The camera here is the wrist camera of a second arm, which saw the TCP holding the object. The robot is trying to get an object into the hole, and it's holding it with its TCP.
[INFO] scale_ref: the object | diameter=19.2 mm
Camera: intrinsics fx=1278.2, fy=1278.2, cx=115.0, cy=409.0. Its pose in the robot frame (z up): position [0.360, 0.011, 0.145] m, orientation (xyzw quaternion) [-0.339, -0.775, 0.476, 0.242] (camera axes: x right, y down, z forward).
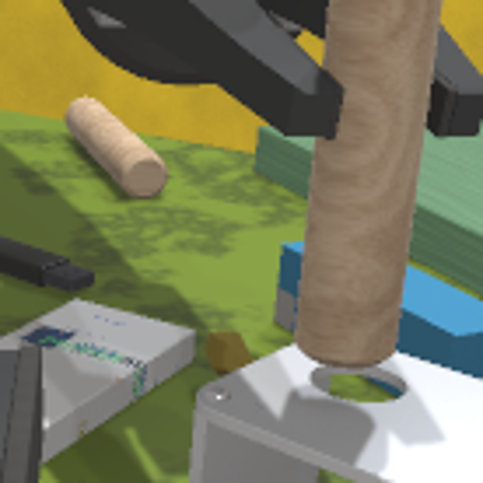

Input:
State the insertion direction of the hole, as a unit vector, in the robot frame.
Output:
[0.00, 0.00, -1.00]
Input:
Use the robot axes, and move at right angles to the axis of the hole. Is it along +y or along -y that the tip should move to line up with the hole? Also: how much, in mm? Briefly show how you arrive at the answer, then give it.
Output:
Move right ≈ 3.6 mm, along [-0.47, 0.88, 0.00]
Move farther from the camera ≈ 9.1 mm, along [-0.88, -0.47, 0.00]
y: 3.6 × 0.88 + 9.1 × -0.47 = -1.1 mm
Final answer: -y, 1.1 mm
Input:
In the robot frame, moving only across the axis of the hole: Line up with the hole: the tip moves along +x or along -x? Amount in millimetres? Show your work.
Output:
Move right ≈ 3.6 mm, along [-0.47, 0.88, 0.00]
Move farther from the camera ≈ 9.1 mm, along [-0.88, -0.47, 0.00]
x: 3.6 × -0.47 + 9.1 × -0.88 = -9.7 mm
Final answer: -x, 9.7 mm
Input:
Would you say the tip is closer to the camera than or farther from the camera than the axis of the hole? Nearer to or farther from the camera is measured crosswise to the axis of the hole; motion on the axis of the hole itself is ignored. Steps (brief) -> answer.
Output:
Tip at (343, 354), hole at (358, 381)
Gap along the axis ≈ 9.1 mm
Pushed straight in, it lands at (337, 397)
Its miss has a component of 18.5 px closer to the camera
Scale that way ≈ 2.03 px/mm
Offset = 18.5 / 2.03 = 9.1 mm
Final answer: closer
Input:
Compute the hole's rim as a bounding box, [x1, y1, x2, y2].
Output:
[309, 362, 407, 402]
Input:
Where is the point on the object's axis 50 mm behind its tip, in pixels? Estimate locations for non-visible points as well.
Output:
(374, 88)
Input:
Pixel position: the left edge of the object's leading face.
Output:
(303, 350)
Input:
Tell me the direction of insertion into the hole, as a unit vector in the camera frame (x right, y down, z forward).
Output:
[-0.05, 0.90, 0.43]
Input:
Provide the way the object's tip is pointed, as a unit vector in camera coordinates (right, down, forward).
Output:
[-0.04, 0.92, 0.38]
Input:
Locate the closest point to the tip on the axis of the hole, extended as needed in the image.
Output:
(364, 340)
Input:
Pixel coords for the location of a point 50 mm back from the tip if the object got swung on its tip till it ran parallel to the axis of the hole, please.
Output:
(380, 91)
